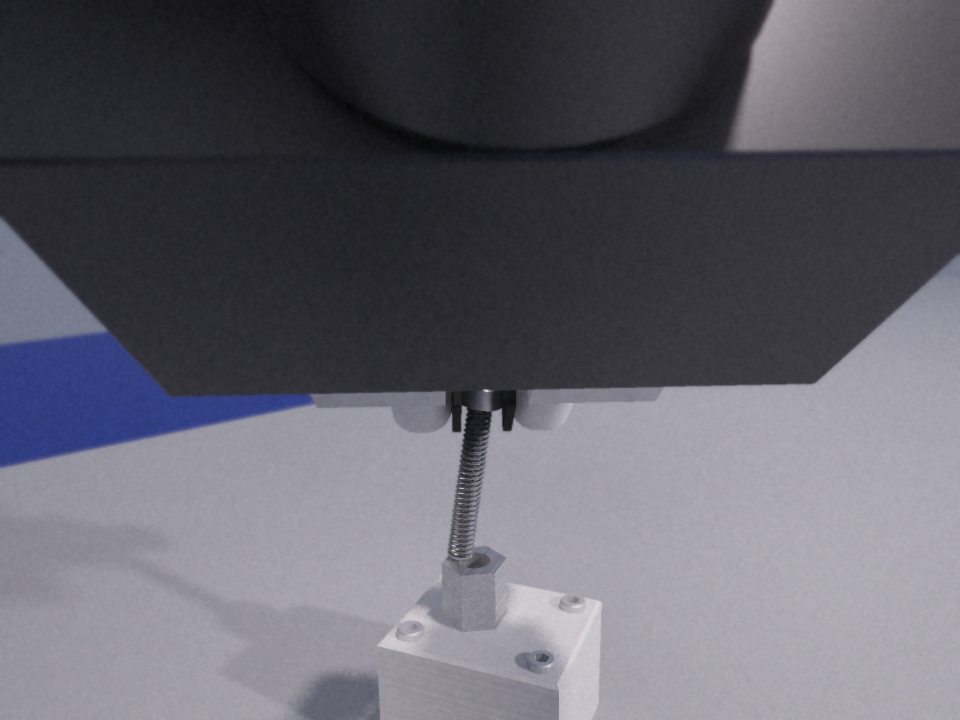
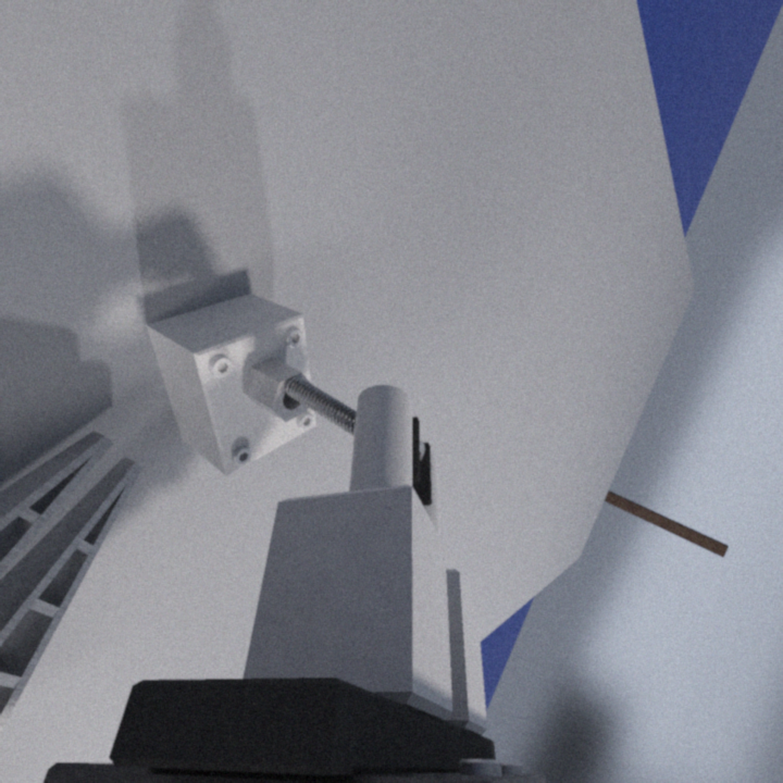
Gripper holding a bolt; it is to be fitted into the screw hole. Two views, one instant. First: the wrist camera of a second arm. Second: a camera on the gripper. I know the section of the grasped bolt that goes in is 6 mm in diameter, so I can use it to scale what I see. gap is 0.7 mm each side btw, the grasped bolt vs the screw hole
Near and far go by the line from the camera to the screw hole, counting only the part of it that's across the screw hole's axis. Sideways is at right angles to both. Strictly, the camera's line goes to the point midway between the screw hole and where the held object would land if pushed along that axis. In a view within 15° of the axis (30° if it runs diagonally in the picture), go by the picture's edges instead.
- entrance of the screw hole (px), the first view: [474, 560]
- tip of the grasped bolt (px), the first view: [459, 554]
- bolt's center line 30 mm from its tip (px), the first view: [476, 431]
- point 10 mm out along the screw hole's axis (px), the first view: [474, 519]
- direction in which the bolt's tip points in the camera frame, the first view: [-0.13, 0.97, 0.22]
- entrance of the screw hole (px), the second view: [293, 397]
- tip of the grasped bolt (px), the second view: [294, 386]
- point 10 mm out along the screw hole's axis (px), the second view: [317, 410]
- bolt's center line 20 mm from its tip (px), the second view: [347, 418]
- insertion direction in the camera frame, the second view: [-0.74, -0.34, 0.58]
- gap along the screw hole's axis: 0.5 mm
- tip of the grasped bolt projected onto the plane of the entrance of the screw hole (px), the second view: [292, 385]
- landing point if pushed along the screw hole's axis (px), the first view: [459, 556]
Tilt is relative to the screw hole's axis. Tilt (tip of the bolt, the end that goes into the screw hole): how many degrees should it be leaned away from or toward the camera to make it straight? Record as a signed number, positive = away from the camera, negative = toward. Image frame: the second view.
8°
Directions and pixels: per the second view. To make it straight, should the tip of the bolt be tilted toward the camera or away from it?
The tip should be tilted 8° away from the camera.
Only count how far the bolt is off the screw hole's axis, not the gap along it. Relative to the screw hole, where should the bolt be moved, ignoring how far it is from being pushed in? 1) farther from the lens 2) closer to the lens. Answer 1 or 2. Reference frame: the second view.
1
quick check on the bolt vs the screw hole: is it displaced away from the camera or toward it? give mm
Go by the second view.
toward the camera, 2.6 mm
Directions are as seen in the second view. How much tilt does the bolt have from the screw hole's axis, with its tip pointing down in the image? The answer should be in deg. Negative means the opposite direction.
-2
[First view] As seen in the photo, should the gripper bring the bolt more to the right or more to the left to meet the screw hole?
It should bring it more to the right.
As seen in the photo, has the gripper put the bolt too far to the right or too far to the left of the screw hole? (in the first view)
It has put it too far to the left.
